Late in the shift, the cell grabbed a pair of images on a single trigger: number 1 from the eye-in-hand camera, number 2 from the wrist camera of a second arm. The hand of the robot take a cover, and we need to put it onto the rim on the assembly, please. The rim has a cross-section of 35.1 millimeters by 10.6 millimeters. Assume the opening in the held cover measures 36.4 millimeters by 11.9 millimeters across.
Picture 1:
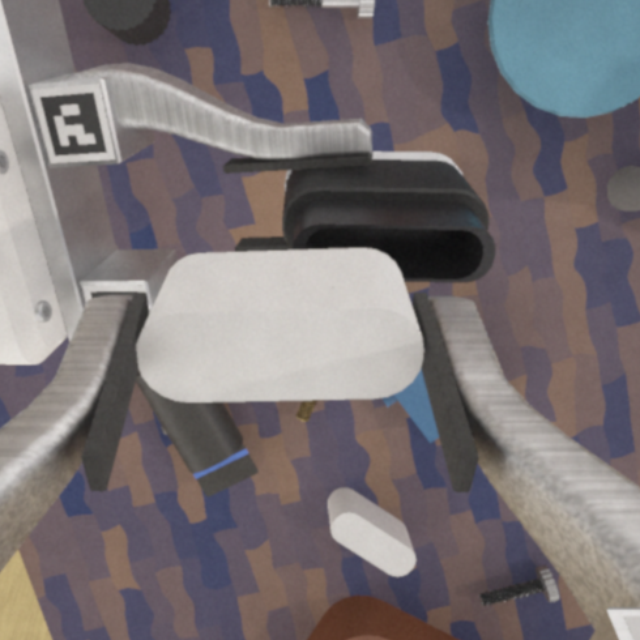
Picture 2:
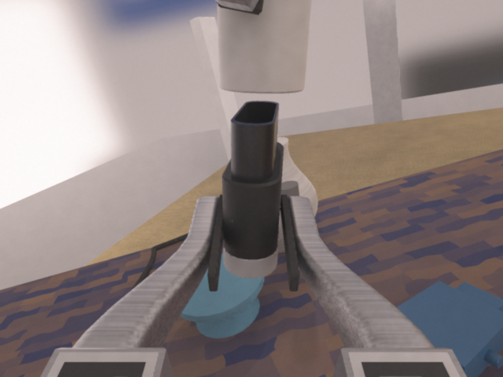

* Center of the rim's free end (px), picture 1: (393, 254)
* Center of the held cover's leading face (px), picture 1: (282, 290)
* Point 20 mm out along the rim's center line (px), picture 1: (409, 306)
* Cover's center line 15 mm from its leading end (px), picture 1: (279, 335)
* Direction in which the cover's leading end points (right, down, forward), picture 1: [0.03, -0.45, 0.89]
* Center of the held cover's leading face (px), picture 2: (263, 81)
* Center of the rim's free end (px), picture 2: (258, 110)
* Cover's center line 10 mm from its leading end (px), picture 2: (265, 26)
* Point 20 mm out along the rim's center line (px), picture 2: (260, 28)
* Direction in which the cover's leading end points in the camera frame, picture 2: [-0.02, 0.91, 0.41]
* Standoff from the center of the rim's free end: 9 mm
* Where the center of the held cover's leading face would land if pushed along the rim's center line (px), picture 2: (262, 127)
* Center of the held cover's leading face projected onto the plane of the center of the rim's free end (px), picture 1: (284, 266)
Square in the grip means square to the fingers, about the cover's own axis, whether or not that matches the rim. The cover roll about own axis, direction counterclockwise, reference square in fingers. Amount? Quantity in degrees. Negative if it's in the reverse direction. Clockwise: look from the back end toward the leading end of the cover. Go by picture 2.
3
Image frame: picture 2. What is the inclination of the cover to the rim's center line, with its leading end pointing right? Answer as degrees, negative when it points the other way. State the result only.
0
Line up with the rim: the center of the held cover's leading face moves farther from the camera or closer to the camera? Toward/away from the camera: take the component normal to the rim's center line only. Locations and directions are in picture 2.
Farther
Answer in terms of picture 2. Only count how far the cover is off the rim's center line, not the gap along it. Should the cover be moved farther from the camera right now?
Yes
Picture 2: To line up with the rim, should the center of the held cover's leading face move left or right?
Left
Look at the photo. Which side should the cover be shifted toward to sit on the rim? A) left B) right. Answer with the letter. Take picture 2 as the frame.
A
